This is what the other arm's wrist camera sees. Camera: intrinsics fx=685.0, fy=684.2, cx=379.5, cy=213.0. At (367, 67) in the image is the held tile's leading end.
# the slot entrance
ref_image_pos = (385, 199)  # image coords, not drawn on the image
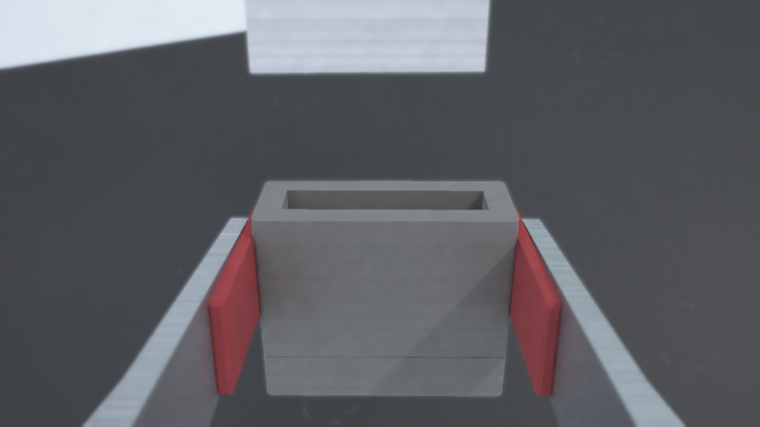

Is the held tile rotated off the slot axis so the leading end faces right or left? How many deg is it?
0 degrees
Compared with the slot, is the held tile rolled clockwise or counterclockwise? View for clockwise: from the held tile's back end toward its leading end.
counterclockwise
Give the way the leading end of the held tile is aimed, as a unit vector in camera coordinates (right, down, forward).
[0.00, 0.90, 0.43]
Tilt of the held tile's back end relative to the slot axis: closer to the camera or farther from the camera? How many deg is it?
0 degrees
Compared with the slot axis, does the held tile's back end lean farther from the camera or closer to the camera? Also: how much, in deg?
0 degrees
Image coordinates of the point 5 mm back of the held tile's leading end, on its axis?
(367, 31)
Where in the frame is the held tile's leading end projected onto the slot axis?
(385, 58)
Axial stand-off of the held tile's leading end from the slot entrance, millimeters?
23.3 mm
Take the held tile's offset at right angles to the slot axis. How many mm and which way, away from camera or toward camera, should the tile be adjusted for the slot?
5.5 mm away from the camera.
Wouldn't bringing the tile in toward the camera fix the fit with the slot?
No
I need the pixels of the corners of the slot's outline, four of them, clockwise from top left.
(287, 190), (483, 190), (489, 209), (281, 209)
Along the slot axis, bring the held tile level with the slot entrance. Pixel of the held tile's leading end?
(368, 214)
